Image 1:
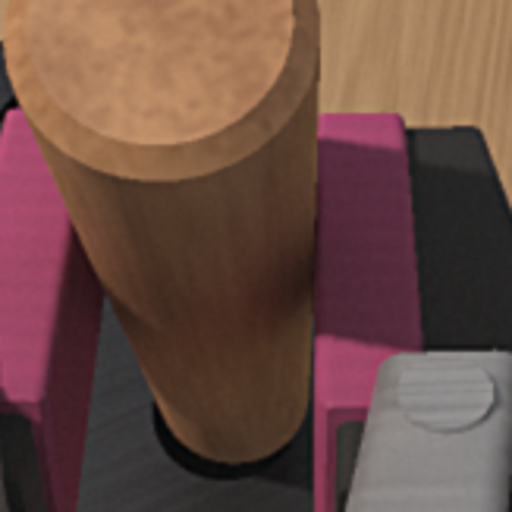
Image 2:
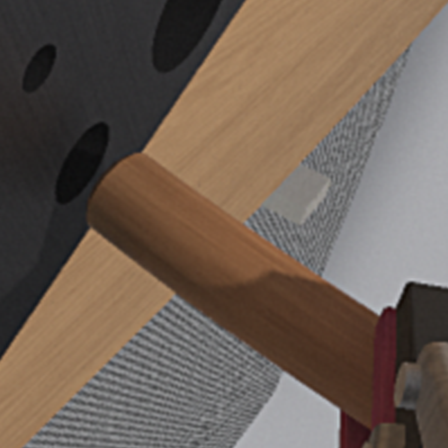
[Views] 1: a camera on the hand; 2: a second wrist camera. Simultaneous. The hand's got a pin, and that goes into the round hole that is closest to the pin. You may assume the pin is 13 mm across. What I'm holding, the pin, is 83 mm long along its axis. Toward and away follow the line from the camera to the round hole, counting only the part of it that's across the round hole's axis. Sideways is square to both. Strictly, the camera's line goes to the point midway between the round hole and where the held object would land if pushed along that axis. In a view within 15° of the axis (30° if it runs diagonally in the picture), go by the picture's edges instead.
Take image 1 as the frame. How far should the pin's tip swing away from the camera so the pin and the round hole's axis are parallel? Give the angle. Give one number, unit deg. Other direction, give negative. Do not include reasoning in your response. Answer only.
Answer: -9

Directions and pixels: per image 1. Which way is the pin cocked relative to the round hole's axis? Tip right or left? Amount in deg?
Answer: right, 1°

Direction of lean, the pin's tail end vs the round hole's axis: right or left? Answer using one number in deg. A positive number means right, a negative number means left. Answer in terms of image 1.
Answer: -1
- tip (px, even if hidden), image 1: (235, 392)
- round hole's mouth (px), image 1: (225, 412)
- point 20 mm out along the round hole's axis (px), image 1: (215, 332)
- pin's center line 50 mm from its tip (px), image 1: (203, 241)
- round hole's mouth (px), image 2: (82, 163)
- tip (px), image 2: (113, 186)
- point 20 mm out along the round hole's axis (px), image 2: (205, 233)
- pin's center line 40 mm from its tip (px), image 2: (350, 355)
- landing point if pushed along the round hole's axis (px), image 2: (82, 168)
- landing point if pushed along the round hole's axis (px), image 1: (237, 411)
